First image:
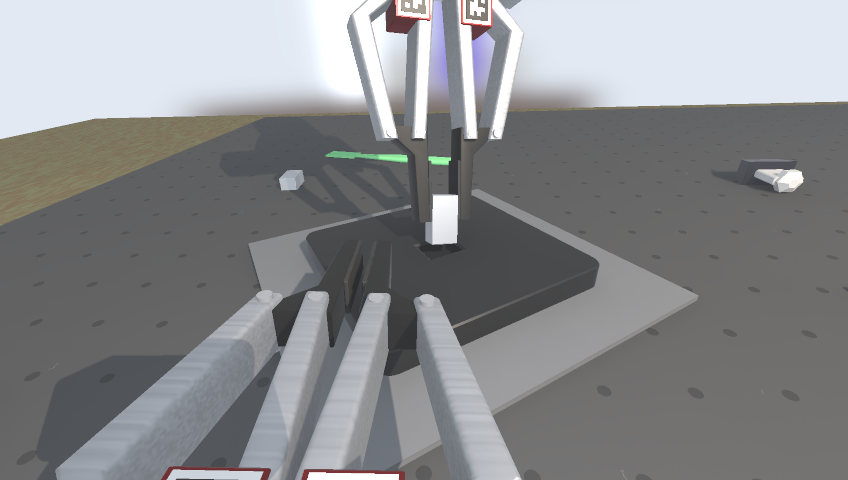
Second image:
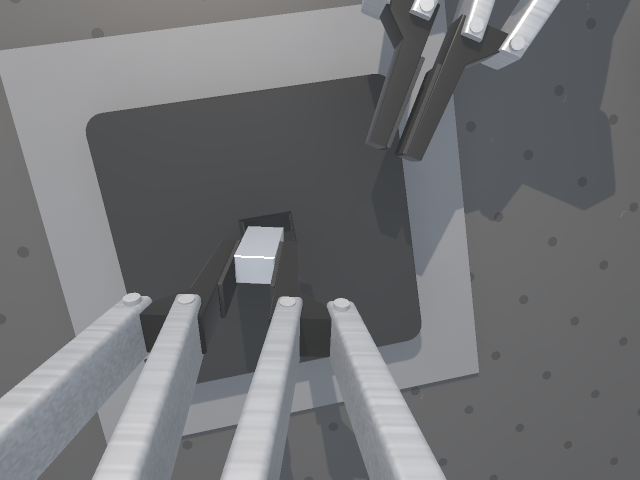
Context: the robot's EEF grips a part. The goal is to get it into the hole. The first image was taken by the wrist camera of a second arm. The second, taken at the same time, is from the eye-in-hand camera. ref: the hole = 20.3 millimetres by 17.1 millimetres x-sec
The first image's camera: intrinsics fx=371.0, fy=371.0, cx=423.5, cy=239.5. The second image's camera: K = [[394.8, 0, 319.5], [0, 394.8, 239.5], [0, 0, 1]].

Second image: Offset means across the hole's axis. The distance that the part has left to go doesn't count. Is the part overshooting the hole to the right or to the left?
left

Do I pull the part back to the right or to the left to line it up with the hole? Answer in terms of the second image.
right

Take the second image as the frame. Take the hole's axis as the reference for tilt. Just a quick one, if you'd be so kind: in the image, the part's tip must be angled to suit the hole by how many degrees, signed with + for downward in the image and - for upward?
+16°

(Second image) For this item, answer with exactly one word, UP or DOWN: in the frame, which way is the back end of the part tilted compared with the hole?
DOWN

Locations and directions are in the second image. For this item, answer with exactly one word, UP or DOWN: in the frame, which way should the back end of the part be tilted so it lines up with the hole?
UP

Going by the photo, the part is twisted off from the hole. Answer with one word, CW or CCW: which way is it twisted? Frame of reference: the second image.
CW

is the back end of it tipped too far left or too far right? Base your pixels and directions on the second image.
left
